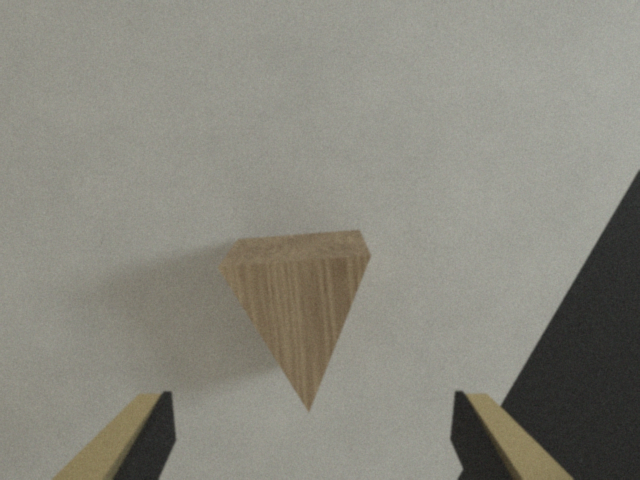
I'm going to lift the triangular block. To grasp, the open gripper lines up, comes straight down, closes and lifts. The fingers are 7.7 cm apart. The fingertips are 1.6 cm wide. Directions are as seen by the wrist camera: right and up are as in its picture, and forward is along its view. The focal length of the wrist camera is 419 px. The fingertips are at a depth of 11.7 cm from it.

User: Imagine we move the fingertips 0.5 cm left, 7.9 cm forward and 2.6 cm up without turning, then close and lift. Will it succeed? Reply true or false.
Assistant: true

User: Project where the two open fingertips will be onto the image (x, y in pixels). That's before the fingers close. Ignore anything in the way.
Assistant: (222, 288) and (387, 288)

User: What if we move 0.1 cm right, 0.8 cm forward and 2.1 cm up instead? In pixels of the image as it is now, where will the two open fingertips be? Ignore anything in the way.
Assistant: (186, 334) and (446, 335)

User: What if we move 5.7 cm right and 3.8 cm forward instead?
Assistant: (367, 372) and (575, 372)

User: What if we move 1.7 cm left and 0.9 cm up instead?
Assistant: (114, 383) and (392, 383)
